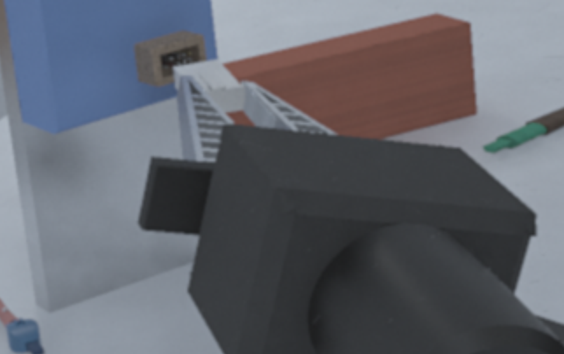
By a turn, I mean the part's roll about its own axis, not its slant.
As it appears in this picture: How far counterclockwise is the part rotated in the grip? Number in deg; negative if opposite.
16
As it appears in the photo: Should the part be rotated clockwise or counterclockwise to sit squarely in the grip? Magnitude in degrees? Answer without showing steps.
16° clockwise
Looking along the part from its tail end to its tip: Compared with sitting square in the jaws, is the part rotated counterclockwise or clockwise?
Counterclockwise
